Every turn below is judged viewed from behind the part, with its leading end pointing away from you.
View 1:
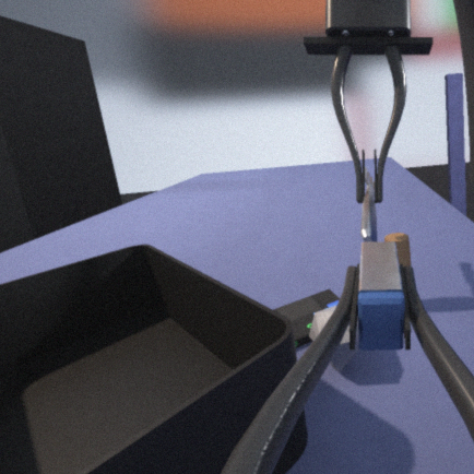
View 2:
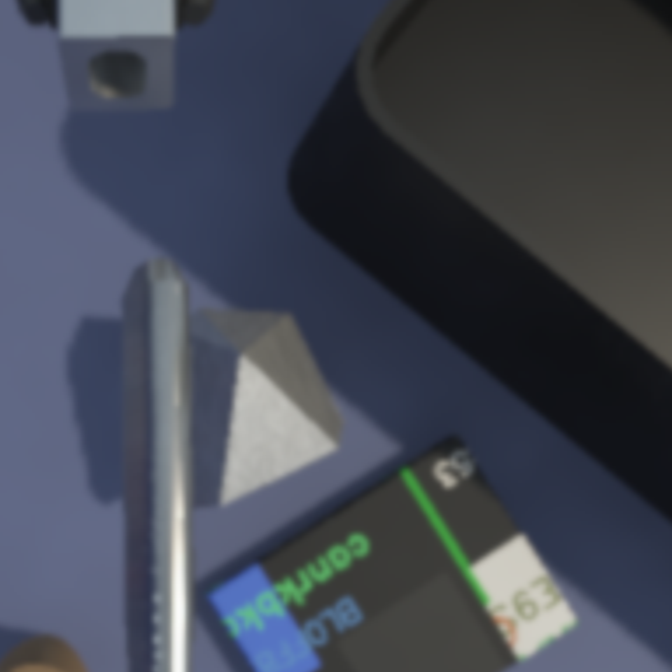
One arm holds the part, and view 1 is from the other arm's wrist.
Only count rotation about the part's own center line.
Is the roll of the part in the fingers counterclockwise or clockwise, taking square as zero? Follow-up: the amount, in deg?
28° clockwise
